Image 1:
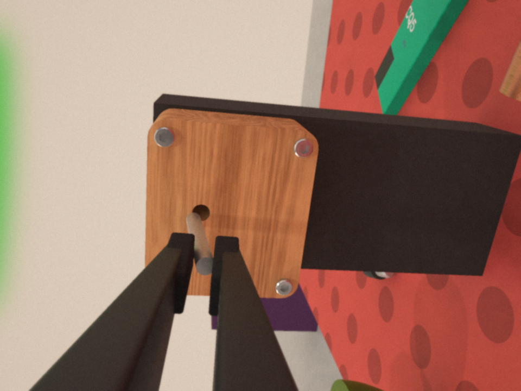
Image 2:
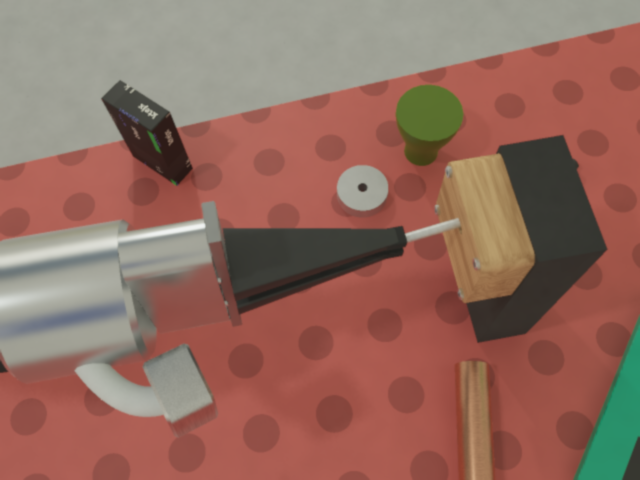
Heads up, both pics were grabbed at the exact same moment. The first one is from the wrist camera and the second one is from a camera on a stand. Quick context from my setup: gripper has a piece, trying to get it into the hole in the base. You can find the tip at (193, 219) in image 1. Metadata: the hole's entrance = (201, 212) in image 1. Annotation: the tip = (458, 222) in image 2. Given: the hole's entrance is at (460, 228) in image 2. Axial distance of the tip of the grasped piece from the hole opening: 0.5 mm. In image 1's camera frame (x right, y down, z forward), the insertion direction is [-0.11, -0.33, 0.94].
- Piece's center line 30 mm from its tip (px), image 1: (201, 252)
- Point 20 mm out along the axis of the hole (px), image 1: (199, 236)
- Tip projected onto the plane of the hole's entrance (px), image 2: (459, 222)
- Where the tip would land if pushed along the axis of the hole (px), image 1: (193, 218)
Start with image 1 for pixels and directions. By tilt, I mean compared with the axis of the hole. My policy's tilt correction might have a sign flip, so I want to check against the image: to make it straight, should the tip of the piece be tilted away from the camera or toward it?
The tip should be tilted toward the camera.
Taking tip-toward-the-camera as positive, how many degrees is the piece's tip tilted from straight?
-4.6 degrees
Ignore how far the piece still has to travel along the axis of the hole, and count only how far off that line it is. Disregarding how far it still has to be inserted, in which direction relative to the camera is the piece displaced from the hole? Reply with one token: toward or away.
away
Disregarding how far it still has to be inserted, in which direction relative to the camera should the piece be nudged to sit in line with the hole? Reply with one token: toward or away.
toward
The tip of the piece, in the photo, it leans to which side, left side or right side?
left
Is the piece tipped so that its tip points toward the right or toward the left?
Its tip points toward the left.
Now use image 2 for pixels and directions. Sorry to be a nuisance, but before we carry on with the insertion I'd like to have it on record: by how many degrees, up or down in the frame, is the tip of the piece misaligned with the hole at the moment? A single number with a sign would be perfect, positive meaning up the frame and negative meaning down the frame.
+6.6°
